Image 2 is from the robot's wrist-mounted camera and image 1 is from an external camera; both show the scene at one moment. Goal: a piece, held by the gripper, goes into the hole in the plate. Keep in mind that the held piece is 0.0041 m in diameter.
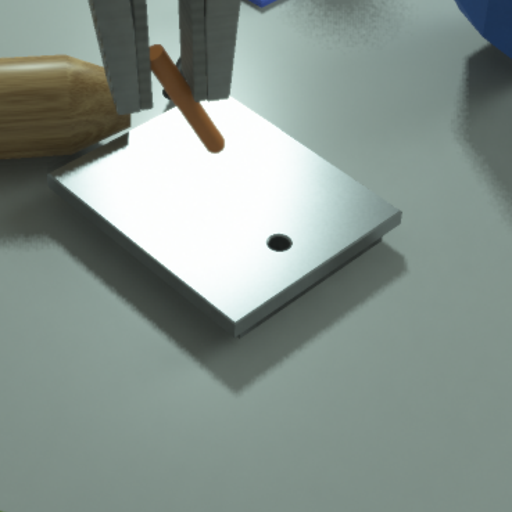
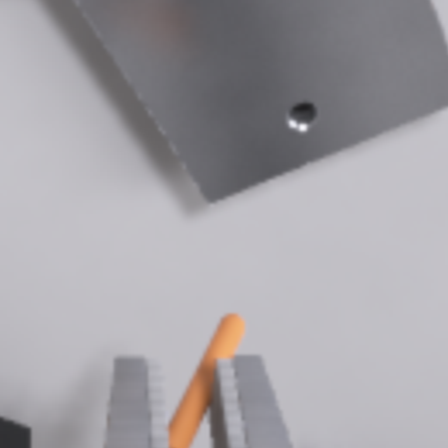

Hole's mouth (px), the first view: (279, 242)
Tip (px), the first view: (219, 149)
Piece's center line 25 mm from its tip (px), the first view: (159, 62)
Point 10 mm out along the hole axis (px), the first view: (281, 208)
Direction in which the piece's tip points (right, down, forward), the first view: [0.37, 0.64, 0.68]
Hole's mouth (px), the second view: (304, 115)
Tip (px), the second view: (236, 318)
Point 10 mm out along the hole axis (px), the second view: (315, 152)
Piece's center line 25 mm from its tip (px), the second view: (177, 439)
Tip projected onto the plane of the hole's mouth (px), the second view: (206, 161)
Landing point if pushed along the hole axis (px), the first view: (216, 287)
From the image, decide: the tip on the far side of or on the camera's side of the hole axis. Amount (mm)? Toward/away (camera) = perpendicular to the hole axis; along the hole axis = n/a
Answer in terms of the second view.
Far side, 5 mm
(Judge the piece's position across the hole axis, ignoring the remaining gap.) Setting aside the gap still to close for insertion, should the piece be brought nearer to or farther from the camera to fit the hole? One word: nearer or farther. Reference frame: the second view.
nearer
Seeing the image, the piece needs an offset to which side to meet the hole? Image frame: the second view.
The right
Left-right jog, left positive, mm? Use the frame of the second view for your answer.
-19 mm
